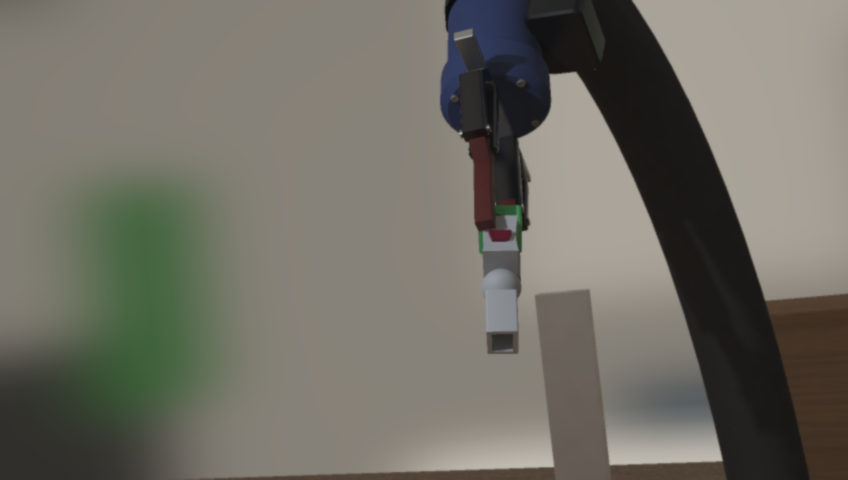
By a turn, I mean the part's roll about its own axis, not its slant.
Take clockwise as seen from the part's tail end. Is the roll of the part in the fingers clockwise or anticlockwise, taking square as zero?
anticlockwise
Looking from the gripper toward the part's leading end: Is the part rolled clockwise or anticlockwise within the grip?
anticlockwise
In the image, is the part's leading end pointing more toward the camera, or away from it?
toward
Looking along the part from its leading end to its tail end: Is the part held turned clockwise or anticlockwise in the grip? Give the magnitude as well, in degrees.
clockwise, 15°
